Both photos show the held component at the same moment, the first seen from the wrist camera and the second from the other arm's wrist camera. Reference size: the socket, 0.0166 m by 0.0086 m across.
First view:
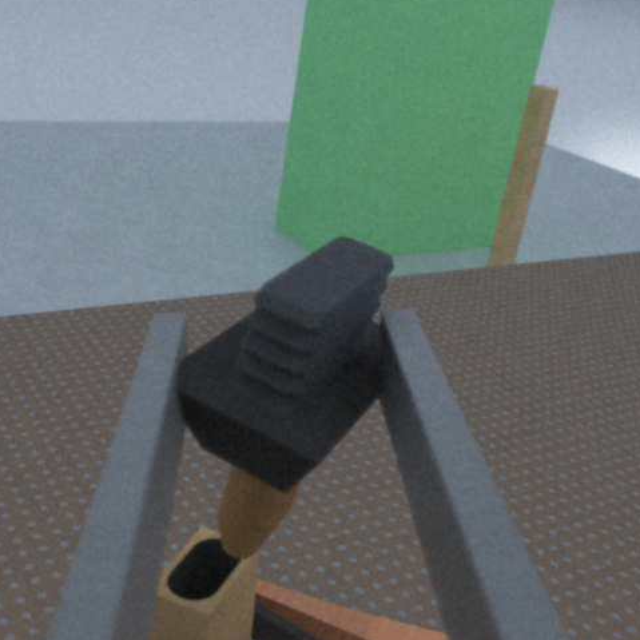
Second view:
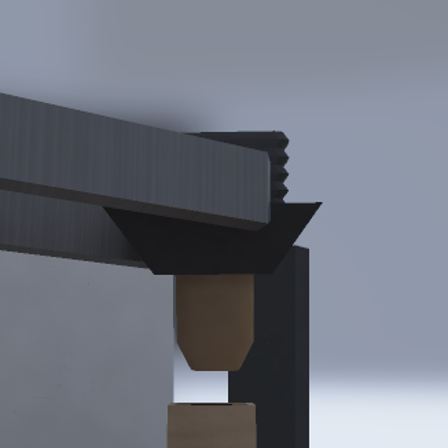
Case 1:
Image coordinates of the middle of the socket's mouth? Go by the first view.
(205, 567)
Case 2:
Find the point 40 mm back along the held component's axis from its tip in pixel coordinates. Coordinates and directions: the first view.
(317, 318)
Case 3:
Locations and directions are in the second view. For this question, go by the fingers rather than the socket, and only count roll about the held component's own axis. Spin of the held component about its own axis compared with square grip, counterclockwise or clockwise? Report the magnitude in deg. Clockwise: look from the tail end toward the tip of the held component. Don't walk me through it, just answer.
clockwise, 28°
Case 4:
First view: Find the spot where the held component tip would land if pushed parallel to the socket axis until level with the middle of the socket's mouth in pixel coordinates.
(242, 578)
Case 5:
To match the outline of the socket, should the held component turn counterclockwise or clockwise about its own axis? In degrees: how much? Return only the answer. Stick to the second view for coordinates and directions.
counterclockwise, 3°
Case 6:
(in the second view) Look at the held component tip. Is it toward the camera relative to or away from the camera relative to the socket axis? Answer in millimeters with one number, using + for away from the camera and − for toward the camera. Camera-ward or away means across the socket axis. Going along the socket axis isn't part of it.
-6
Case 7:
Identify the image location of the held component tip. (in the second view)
(215, 369)
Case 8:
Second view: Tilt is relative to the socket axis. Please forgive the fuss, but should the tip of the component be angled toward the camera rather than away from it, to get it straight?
Yes
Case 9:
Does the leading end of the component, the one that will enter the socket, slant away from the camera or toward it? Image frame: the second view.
away
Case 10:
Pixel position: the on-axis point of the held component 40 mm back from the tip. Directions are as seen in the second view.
(213, 174)
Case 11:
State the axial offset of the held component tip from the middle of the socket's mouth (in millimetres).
8 mm
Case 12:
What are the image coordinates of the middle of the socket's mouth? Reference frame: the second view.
(211, 404)
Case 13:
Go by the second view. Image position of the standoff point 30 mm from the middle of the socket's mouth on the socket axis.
(211, 270)
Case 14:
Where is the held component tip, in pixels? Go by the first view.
(246, 537)
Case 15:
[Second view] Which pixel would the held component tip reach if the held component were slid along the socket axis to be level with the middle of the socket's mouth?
(215, 405)
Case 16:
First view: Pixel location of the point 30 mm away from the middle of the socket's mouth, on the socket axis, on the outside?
(217, 403)
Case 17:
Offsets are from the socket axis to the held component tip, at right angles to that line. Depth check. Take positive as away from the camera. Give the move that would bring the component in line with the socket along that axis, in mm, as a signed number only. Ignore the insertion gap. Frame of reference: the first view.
+2
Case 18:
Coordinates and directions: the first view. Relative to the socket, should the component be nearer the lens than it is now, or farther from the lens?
Farther
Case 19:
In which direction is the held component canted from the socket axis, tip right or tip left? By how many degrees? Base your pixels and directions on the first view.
left, 10°
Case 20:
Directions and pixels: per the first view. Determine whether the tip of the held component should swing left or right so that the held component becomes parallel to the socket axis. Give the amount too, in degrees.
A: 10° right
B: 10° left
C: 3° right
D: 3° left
A
